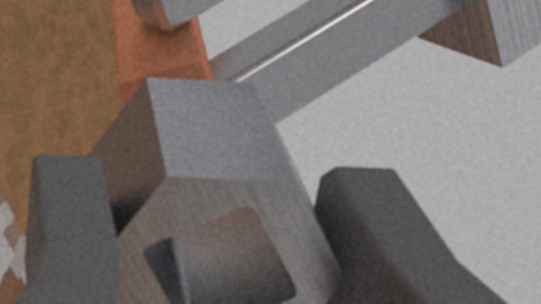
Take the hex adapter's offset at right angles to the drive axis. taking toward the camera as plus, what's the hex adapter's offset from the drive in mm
+1.4 mm
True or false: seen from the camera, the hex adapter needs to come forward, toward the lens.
False
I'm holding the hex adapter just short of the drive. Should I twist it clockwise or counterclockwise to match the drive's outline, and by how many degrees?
Clockwise, 7 degrees.
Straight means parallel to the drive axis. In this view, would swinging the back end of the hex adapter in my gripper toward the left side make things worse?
No
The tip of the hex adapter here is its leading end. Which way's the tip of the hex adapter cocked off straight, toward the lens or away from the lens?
Away
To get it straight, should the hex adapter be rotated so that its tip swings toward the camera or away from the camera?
Toward the camera
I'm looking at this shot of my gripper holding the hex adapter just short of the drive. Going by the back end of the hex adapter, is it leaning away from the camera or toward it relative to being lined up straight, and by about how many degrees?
Toward the camera, 3°
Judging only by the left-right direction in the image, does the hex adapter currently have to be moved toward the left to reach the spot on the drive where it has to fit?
Yes
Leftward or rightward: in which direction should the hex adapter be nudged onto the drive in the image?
Leftward
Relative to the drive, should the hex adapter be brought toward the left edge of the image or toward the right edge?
It should be brought toward the left edge.
